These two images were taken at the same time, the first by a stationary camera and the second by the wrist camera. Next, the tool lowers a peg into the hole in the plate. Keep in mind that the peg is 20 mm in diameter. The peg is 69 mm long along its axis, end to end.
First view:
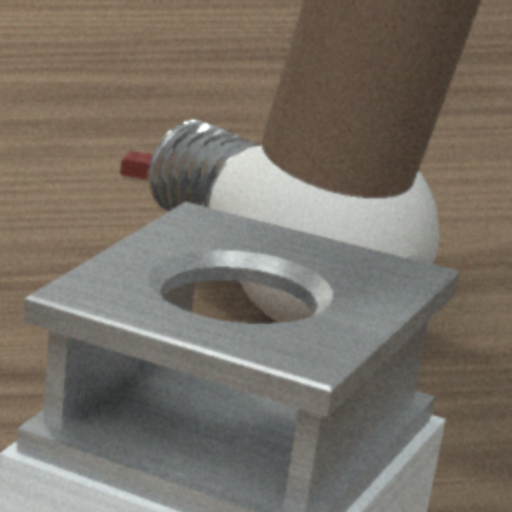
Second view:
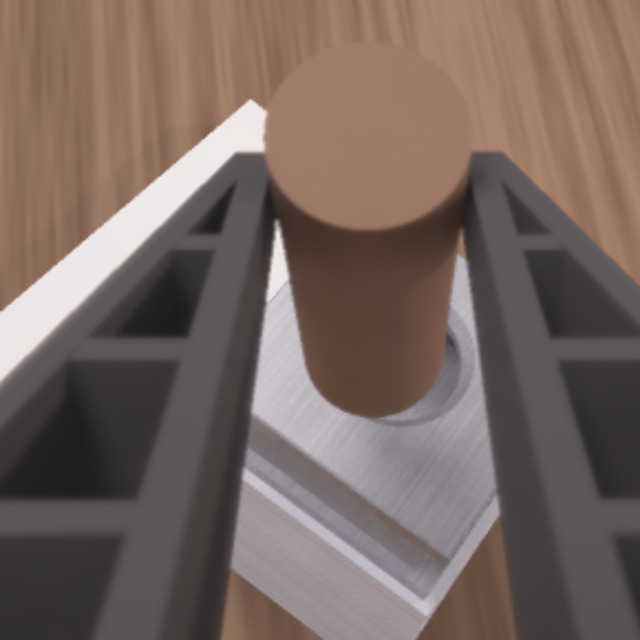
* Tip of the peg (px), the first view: (337, 160)
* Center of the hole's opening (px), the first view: (240, 285)
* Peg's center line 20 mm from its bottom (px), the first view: (387, 12)
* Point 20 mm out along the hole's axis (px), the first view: (257, 145)
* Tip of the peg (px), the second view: (373, 349)
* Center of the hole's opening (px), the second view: (397, 352)
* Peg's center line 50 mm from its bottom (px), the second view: (369, 210)
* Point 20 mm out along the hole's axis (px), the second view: (415, 295)
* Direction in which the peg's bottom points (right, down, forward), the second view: [0.00, 0.42, 0.91]
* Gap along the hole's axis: 20.4 mm
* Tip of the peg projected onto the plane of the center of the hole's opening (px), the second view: (357, 404)
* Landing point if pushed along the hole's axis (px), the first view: (315, 305)

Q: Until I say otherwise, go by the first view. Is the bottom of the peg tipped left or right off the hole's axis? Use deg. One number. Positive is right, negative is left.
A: -9

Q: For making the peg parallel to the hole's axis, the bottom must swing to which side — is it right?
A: Yes

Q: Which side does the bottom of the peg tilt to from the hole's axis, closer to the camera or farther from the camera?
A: Farther

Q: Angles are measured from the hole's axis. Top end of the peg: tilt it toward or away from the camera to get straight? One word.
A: away

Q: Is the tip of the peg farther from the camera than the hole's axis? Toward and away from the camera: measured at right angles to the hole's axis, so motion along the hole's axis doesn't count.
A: No

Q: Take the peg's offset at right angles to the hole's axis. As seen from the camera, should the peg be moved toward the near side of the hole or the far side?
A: far

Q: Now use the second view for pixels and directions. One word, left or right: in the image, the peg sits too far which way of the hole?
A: left

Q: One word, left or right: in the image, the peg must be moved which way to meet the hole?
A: right

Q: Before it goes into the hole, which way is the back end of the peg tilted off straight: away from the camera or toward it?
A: The back end is tilted 9° toward the camera.

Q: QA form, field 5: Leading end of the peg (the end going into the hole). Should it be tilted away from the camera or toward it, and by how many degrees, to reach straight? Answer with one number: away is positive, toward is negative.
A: -9°
